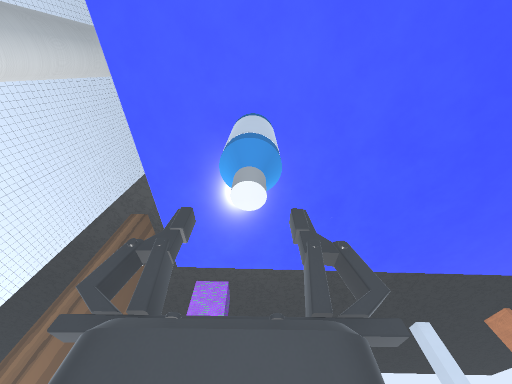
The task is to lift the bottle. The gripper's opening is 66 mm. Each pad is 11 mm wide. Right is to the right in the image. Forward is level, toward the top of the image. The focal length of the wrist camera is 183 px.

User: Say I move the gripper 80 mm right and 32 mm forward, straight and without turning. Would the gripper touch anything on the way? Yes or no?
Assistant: No

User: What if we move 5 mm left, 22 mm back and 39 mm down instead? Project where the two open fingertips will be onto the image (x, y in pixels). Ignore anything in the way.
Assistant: (205, 205) and (275, 206)

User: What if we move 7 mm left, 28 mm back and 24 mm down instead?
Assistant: (200, 220) and (275, 221)

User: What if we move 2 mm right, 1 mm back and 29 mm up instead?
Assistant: (184, 250) and (301, 251)

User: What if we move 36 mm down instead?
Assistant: (206, 186) and (283, 187)

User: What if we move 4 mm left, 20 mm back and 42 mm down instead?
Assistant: (207, 201) and (277, 201)

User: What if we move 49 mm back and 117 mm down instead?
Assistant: (225, 185) and (273, 186)

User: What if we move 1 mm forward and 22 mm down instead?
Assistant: (202, 195) and (285, 196)

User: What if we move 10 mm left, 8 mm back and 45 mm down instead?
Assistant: (199, 189) and (270, 190)
